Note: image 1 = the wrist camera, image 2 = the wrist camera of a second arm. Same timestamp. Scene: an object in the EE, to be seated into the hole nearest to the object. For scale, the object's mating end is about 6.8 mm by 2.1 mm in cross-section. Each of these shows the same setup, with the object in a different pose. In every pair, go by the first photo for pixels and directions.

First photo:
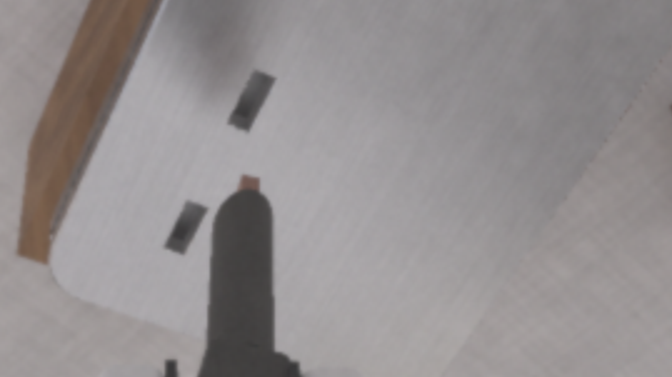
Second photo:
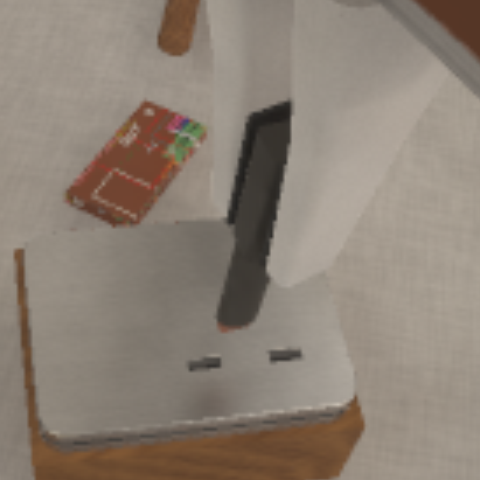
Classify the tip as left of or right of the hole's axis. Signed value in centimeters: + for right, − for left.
-0.2
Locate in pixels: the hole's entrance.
[251, 102]

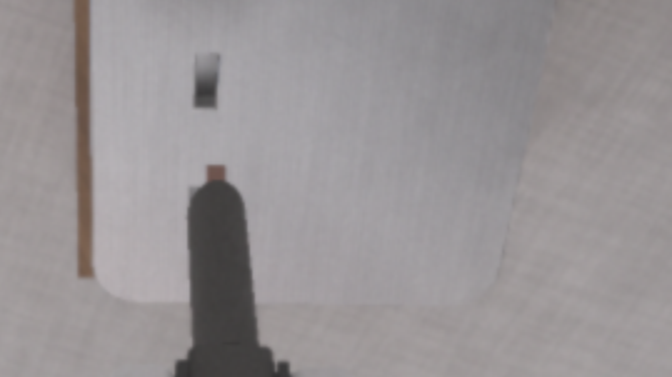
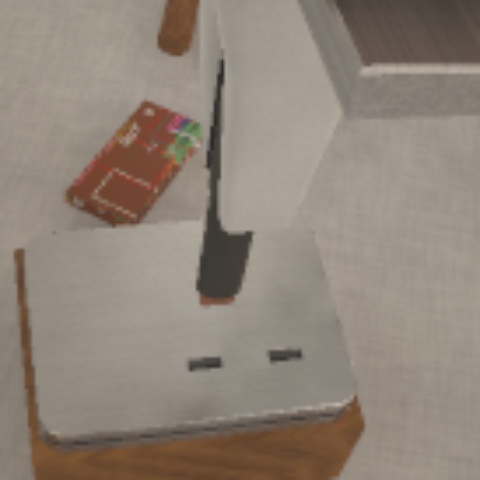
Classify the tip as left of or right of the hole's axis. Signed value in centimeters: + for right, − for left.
0.0
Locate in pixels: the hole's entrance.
[206, 82]
